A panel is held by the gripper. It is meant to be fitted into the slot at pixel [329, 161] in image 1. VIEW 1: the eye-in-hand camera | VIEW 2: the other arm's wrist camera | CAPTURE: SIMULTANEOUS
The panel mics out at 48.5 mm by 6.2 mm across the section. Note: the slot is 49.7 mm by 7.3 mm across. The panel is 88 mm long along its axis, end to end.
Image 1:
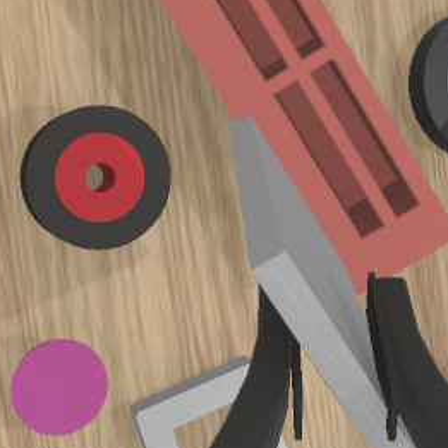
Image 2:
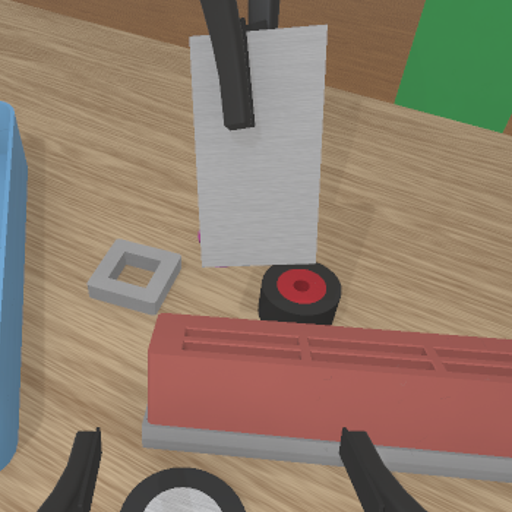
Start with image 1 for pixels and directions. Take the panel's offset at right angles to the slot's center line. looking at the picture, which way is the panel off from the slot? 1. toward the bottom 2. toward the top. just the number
1
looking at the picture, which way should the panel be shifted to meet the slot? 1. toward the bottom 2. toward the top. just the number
2
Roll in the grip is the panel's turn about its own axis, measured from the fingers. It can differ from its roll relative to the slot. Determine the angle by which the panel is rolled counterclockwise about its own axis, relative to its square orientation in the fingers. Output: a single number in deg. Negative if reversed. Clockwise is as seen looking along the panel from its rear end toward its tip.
+31
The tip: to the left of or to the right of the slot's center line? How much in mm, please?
13.7 mm left
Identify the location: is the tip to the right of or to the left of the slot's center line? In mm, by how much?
13.7 mm left
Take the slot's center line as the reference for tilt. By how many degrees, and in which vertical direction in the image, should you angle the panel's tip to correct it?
6° down
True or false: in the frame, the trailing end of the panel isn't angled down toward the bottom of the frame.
False
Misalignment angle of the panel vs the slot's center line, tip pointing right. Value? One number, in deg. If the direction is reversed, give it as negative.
-3
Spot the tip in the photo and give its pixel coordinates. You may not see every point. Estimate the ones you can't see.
x=288, y=197
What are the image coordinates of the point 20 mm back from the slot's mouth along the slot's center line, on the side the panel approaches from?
x=337, y=176
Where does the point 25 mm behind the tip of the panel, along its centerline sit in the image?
x=299, y=233
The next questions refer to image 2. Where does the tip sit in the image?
x=257, y=263
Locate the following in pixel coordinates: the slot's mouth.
x=242, y=336
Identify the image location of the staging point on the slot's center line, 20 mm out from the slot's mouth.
x=246, y=294
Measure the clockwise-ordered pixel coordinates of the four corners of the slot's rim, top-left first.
x=186, y=327, x=298, y=336, x=299, y=344, x=185, y=335
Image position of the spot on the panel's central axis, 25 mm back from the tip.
x=257, y=206
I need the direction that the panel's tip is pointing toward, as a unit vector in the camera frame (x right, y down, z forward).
[0.08, 0.87, 0.49]
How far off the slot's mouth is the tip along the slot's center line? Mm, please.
29.3 mm
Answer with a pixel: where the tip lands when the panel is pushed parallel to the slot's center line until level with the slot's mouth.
x=251, y=322
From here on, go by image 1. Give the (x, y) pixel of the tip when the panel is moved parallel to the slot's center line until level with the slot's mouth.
x=282, y=173
